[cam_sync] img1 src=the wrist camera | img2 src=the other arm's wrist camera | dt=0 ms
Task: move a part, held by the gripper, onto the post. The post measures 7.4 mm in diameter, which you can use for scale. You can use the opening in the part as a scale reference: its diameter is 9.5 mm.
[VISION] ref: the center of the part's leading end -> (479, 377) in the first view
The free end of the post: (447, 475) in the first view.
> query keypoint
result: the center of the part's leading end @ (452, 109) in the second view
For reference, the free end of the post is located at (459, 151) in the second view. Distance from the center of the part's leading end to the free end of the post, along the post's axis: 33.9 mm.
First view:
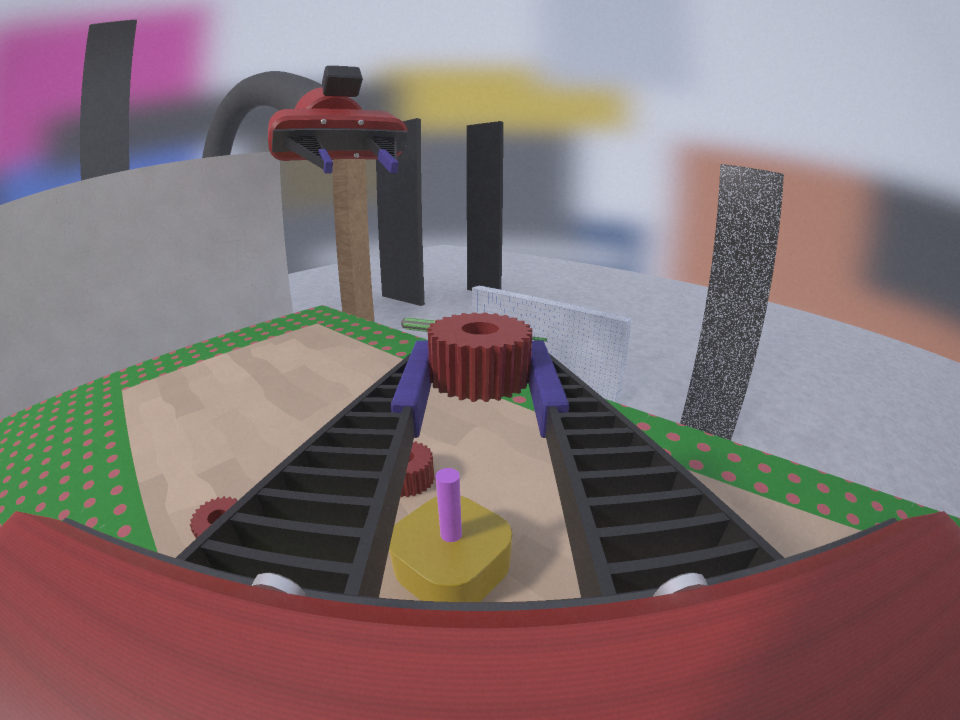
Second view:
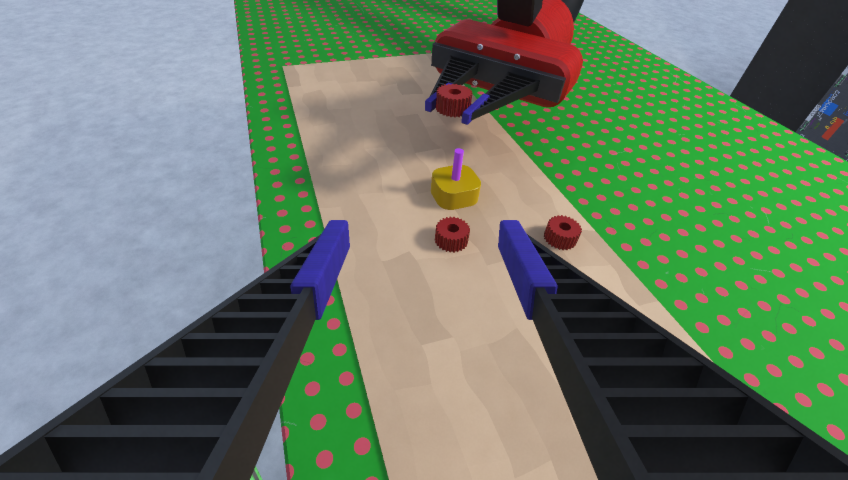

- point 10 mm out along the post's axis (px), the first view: (446, 449)
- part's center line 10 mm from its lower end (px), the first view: (479, 342)
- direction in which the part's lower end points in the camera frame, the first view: [-0.01, 0.91, 0.41]
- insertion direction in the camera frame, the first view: [0.00, 0.92, 0.40]
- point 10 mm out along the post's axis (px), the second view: (460, 140)
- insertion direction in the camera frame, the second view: [-0.05, 0.70, 0.71]
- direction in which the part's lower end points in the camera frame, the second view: [-0.05, 0.71, 0.70]
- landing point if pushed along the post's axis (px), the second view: (448, 147)
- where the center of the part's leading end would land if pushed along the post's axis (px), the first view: (479, 475)
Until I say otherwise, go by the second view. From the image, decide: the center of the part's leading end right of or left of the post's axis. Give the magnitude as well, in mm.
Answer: left, 8.9 mm
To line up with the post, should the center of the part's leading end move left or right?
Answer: right
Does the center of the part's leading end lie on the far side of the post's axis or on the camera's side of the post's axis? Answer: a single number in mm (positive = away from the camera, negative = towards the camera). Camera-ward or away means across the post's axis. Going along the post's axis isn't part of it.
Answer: 3.9
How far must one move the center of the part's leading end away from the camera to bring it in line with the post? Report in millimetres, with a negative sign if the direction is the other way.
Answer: -3.9
